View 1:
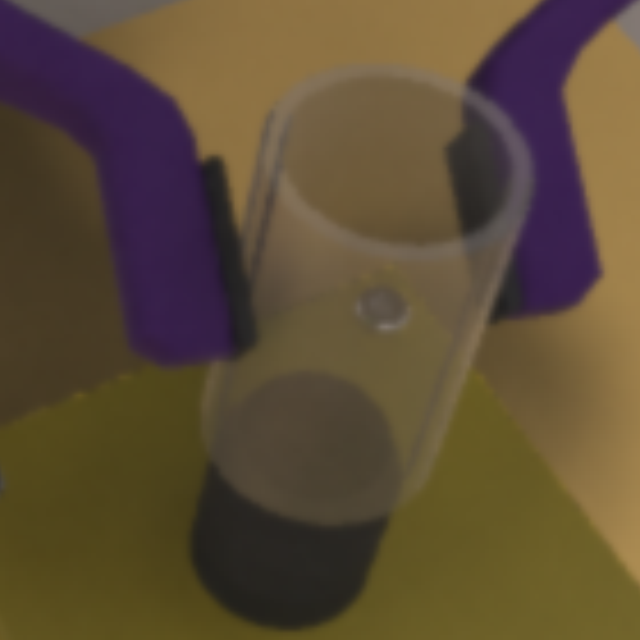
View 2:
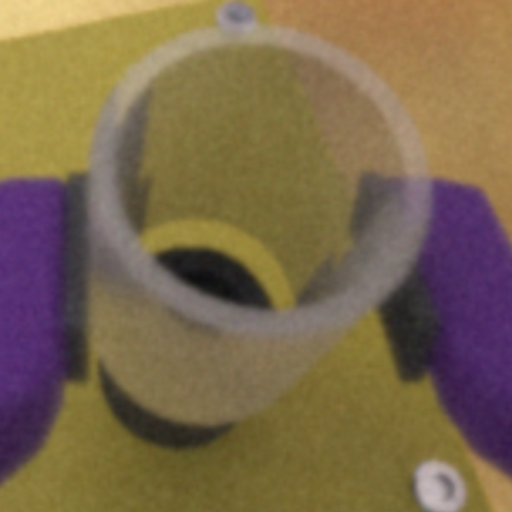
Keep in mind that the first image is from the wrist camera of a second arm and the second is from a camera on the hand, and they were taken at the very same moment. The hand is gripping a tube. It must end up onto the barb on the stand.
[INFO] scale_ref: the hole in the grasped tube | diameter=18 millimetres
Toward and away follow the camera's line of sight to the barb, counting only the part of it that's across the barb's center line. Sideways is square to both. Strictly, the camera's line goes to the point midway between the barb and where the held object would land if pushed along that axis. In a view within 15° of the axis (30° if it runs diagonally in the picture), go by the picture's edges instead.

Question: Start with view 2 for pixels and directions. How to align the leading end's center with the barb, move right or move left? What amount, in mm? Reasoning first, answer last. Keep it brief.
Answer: Leading end at (199,309), barb at (198,312)
Gap along the axis ≈ 0.8 mm
Pushed straight on, it lands at (198,311)
Its miss has a component of 0.3 px left
Scale that way ≈ 10.74 px/mm
Offset = 0.3 / 10.74 = 0.0 mm
Answer: 0.0 mm
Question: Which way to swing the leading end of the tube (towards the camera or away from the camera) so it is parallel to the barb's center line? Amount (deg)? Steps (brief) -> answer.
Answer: If it were straight, the tube would be seen about 20° from end-on
It's seen about 16° from end-on
Its tail end leans 20 - 16 = 4° towards the camera, so its leading end points away from the camera
Answer: Towards, 4°
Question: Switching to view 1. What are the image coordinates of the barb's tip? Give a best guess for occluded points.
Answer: (315,434)
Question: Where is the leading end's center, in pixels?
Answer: (317,429)
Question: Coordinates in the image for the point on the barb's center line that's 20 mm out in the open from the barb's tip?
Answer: (356,300)
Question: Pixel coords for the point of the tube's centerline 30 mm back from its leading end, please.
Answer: (385,197)
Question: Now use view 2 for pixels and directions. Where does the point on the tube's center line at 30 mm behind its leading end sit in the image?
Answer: (248,192)
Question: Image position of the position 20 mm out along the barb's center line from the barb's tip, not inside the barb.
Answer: (233,230)
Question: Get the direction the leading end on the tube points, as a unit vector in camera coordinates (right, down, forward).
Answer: [0.00, 0.46, 0.89]
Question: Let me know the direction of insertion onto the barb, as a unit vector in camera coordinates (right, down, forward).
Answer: [-0.03, 0.52, 0.86]
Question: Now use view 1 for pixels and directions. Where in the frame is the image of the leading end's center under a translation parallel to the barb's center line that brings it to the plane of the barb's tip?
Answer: (315,435)
